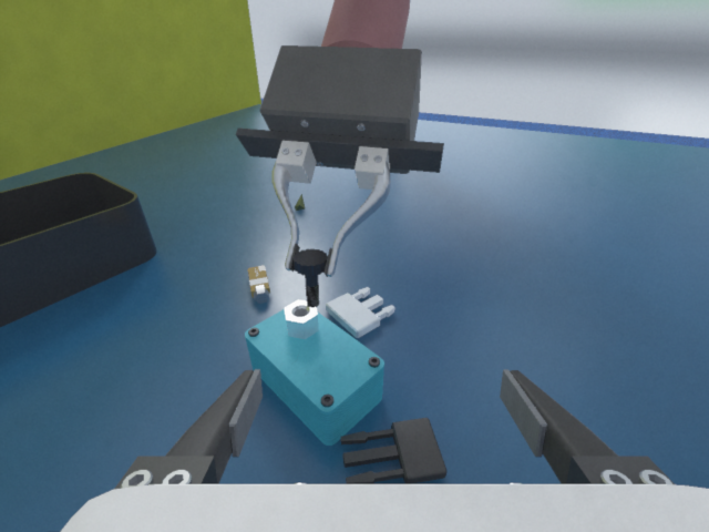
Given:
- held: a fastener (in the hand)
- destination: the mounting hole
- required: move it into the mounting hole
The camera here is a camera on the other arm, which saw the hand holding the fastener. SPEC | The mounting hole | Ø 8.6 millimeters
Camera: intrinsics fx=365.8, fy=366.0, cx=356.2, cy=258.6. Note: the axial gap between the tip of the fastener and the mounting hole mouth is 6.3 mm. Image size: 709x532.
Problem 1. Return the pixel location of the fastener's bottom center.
(313, 304)

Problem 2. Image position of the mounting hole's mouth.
(300, 310)

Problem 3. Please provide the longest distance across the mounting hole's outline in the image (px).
14 px

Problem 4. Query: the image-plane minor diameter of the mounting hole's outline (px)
9 px

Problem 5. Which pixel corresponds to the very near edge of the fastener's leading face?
(313, 308)

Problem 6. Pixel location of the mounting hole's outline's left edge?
(293, 311)

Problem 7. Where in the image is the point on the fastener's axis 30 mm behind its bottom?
(310, 261)

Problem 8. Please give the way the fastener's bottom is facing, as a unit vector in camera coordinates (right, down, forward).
[-0.02, 0.86, 0.51]

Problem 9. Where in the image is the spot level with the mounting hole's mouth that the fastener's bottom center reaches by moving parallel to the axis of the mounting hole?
(313, 312)

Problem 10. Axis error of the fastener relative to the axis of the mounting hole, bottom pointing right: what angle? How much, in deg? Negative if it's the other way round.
-2

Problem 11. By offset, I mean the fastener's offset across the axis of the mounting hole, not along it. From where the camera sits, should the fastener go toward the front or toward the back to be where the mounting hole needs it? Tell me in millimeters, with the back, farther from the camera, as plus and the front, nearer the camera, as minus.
+2.5 mm

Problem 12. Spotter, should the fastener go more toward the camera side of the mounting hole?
No

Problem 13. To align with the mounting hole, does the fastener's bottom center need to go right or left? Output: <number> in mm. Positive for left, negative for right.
7.7

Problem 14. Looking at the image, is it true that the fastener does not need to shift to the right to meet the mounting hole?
Yes
